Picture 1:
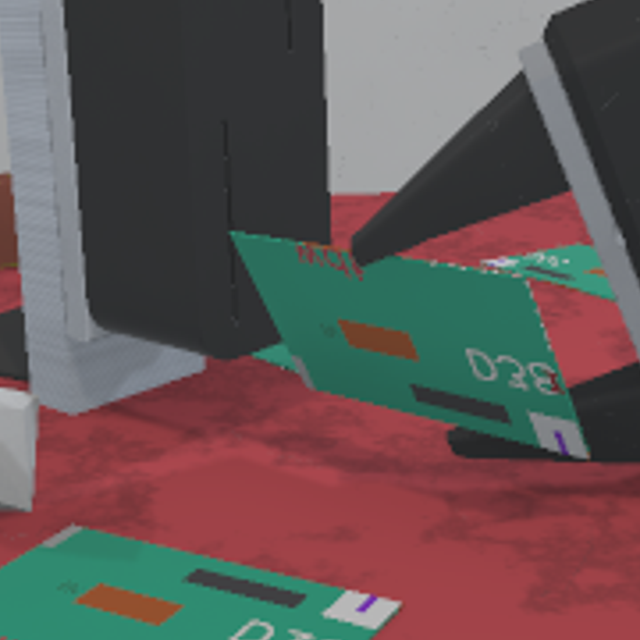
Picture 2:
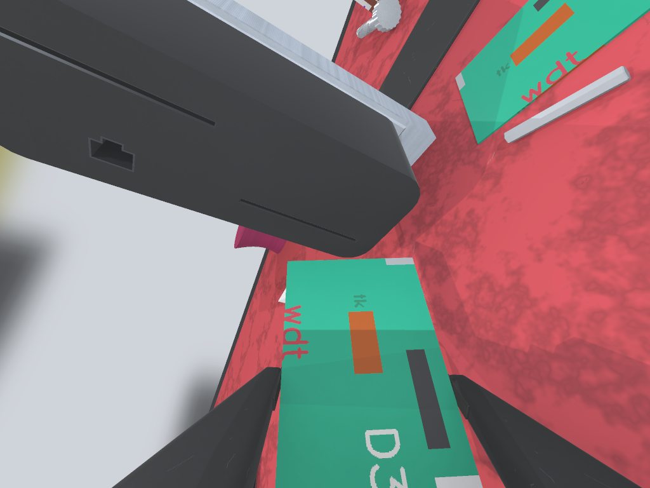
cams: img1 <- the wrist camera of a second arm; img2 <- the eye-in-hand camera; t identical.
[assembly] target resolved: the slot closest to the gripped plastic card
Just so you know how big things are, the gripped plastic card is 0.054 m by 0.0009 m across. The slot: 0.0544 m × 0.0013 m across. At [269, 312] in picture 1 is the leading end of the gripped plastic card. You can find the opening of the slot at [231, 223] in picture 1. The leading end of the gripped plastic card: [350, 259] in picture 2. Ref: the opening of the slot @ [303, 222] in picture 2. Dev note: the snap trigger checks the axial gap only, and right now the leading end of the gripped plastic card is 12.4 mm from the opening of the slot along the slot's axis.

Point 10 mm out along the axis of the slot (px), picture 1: [258, 227]
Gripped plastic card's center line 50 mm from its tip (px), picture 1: [424, 344]
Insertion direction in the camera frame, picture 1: [-0.69, -0.11, 0.71]
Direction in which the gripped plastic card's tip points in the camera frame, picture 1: [-0.69, -0.11, 0.71]
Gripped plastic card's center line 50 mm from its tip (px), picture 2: [365, 384]
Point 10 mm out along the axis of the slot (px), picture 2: [303, 240]
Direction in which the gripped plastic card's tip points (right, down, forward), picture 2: [-0.04, -0.76, 0.65]
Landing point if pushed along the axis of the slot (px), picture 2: [347, 238]
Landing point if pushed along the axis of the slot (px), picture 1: [236, 305]
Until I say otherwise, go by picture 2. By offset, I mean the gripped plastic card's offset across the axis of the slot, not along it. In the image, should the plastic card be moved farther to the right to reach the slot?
No
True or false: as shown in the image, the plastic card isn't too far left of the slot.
True
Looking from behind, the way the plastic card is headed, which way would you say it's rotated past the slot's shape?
Counterclockwise.
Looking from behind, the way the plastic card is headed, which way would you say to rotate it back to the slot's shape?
Clockwise.
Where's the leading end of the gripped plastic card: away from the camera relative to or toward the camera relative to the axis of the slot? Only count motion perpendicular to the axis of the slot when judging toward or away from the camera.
Away
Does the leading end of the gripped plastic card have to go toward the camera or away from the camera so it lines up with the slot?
Toward
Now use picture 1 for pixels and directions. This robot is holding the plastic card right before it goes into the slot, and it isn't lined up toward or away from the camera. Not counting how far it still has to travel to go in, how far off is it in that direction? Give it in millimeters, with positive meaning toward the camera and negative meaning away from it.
-7.1 mm
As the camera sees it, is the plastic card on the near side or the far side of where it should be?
the far side
